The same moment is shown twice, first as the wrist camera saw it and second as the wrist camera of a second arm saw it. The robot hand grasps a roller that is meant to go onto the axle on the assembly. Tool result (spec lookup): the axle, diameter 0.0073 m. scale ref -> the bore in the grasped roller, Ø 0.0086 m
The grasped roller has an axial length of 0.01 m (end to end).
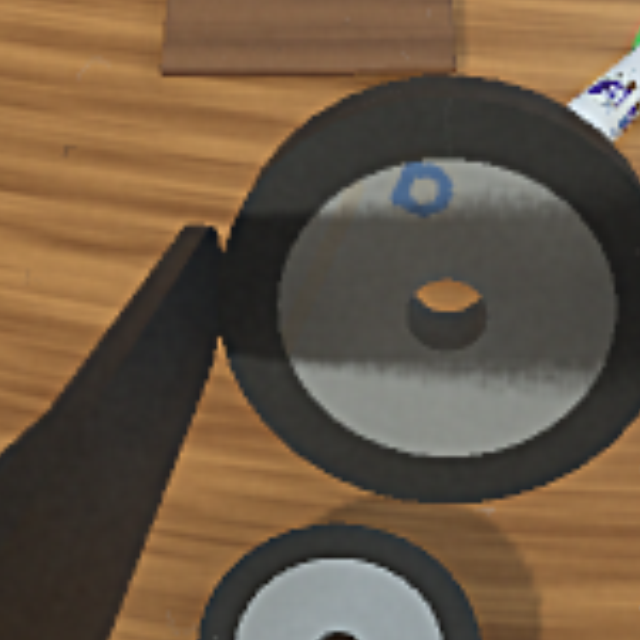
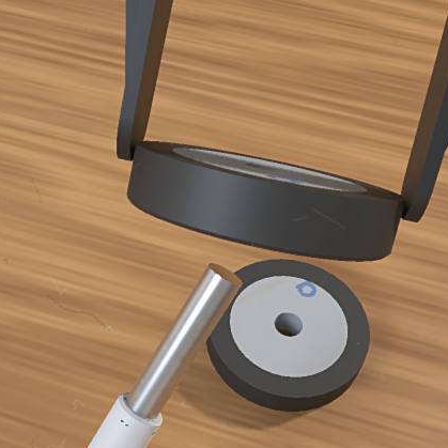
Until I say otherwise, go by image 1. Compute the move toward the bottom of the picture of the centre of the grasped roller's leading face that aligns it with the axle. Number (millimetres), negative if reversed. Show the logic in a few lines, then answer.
Leading end at [448, 278], axle at [476, 230]
Gap along the axis ≈ 10.4 mm
Pushed straight on, it lands at [476, 251]
Its miss has a component of 21.3 px toward the bottom of the picture
Scale that way ≈ 7.74 px/mm
Offset = 21.3 / 7.74 = 2.8 mm
So: -2.8
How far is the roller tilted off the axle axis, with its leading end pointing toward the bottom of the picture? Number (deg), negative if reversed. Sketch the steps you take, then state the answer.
Leading end at [448, 278]
10 mm back along its center line: [446, 314]
If it were straight, that would be at [417, 307]
The difference has a component of 5.7 px toward the bottom of the picture
At about 8.58 px/mm, that's 5.7 / 8.58 = 0.7 mm
Its tail end leans asin(0.7 / 10) = 4° that way, so its leading end points toward the top of the picture
So: -4
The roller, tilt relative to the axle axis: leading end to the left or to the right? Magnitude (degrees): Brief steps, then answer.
Leading end at [448, 278]
10 mm back along its center line: [446, 314]
If it were straight, that would be at [417, 307]
The difference has a component of 28.3 px to the right
At about 9.02 px/mm, that's 28.3 / 9.02 = 3.1 mm
Its tail end leans asin(3.1 / 10) = 18° that way, so its leading end points to the left
So: 18° left
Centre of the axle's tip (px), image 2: [225, 274]
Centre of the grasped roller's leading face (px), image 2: [255, 224]
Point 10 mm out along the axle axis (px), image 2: [253, 229]
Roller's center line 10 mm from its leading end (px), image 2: [267, 170]
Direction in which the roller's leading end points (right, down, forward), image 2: [-0.19, 0.95, 0.23]
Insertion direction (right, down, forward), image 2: [-0.47, 0.82, 0.32]
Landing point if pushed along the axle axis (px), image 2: [226, 270]
